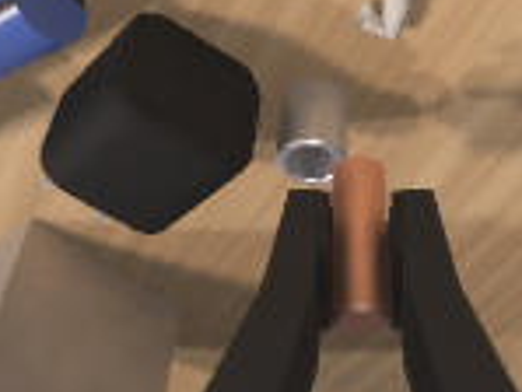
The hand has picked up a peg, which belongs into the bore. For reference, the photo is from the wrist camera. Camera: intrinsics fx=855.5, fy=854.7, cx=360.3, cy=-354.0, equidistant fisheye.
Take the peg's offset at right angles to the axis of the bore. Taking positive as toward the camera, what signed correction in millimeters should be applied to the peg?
-2.2 mm

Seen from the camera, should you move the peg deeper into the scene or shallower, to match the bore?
Deeper

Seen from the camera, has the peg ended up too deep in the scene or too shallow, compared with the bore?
Too shallow

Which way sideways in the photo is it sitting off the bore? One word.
right

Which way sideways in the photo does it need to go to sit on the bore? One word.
left
